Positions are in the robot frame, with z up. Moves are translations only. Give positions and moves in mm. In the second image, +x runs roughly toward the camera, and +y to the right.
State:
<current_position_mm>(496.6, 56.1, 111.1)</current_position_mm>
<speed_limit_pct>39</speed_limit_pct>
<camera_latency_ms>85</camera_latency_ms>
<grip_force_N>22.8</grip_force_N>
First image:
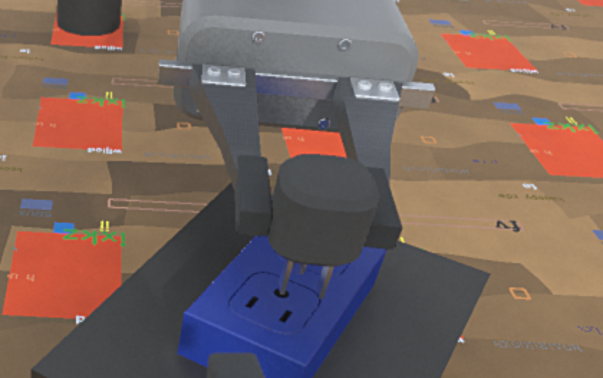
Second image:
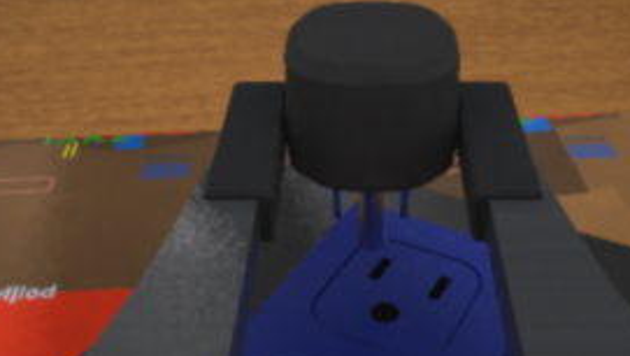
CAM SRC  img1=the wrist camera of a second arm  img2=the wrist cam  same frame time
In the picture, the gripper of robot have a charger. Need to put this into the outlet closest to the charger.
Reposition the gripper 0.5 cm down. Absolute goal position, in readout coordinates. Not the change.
(496.6, 56.1, 106.1)
